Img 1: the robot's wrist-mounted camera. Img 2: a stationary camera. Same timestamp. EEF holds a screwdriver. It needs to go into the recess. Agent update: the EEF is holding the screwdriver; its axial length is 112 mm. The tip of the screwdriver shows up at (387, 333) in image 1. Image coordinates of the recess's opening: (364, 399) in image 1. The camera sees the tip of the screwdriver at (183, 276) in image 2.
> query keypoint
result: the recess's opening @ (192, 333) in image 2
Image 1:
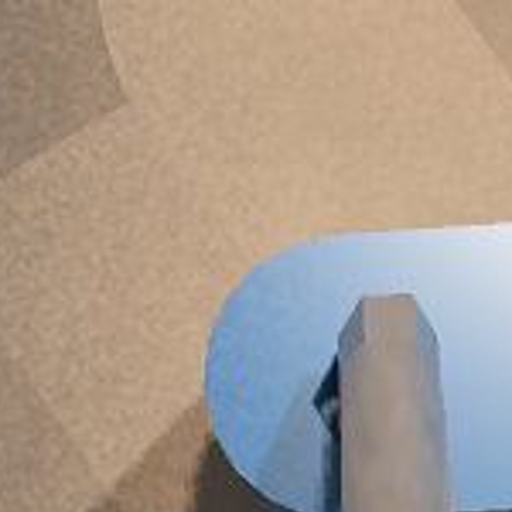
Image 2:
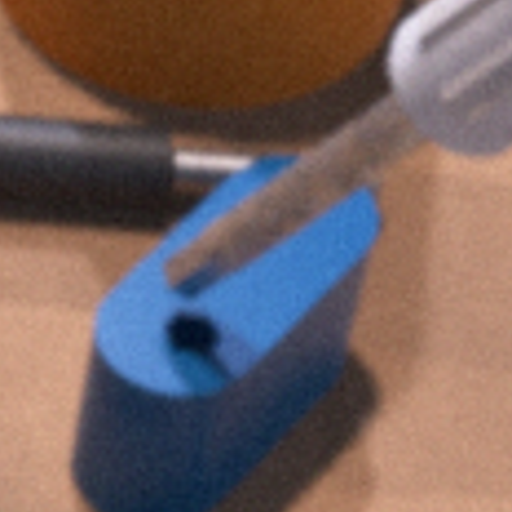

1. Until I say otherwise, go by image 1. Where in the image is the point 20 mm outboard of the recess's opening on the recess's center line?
(358, 366)
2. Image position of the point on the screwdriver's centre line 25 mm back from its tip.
(395, 470)
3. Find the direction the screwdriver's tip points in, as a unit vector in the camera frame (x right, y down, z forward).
[-0.03, -0.53, 0.84]
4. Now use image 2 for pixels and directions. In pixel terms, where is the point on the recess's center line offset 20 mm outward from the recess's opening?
(213, 229)
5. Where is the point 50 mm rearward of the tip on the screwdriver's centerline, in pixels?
(398, 127)
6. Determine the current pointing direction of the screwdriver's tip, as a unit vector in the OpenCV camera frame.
[-0.33, 0.37, 0.87]
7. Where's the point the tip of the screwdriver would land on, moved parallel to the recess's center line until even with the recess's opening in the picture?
(176, 309)
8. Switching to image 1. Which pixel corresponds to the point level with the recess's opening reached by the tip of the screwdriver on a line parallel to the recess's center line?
(388, 345)
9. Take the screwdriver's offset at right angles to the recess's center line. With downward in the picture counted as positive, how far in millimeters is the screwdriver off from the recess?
-4.0 mm
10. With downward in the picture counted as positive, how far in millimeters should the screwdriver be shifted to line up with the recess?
+4.0 mm
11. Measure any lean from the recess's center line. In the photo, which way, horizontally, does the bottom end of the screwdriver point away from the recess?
Left
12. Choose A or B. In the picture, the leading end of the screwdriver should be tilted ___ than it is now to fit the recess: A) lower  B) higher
A
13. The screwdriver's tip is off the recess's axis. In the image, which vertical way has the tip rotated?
Up
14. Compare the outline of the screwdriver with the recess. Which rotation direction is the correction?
Counterclockwise
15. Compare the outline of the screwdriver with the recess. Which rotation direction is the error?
Clockwise
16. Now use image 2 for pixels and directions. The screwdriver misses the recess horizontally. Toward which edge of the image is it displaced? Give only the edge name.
left
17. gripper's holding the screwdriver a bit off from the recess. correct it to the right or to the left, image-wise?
to the right
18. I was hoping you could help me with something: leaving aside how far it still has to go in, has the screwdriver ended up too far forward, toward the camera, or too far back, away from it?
back
